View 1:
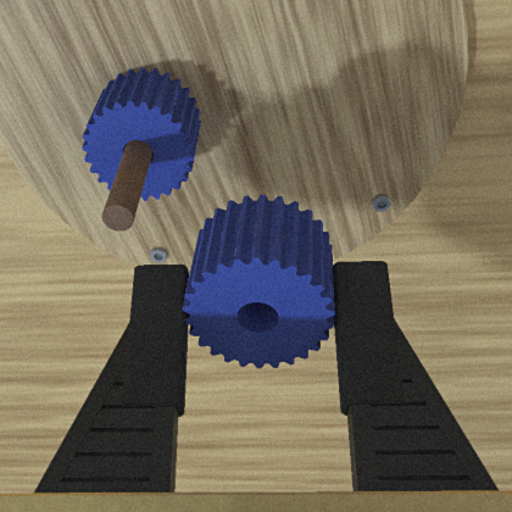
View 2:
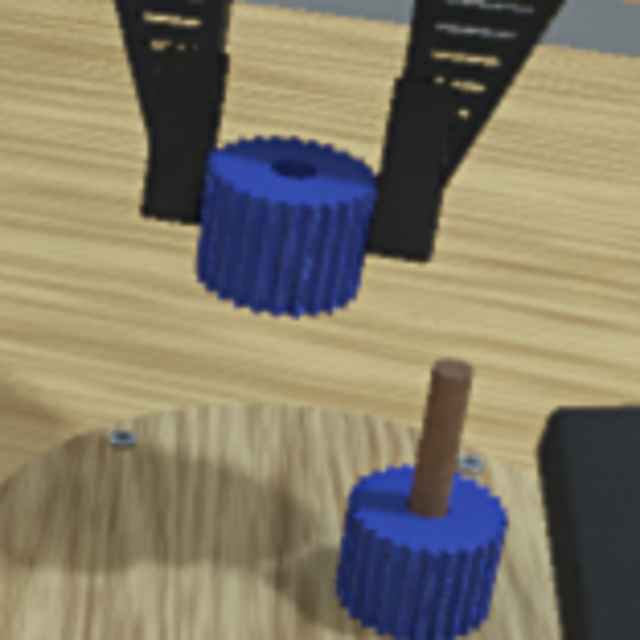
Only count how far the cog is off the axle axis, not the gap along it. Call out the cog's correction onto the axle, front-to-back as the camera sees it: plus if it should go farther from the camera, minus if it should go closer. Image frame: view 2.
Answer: -7 mm

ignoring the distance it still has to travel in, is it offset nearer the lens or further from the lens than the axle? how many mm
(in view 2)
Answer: further from the lens, 7 mm

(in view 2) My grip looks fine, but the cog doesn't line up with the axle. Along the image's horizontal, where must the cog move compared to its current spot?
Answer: To the right of it.

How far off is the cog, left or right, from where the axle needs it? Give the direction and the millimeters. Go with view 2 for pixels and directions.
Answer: 30 mm left

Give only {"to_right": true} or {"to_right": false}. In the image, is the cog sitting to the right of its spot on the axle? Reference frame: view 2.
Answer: {"to_right": false}

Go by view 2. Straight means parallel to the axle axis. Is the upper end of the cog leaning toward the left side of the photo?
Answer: No

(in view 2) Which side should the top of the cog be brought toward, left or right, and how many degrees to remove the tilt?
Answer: Left, 2°

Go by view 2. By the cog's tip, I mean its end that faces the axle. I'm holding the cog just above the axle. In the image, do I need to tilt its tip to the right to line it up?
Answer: Yes
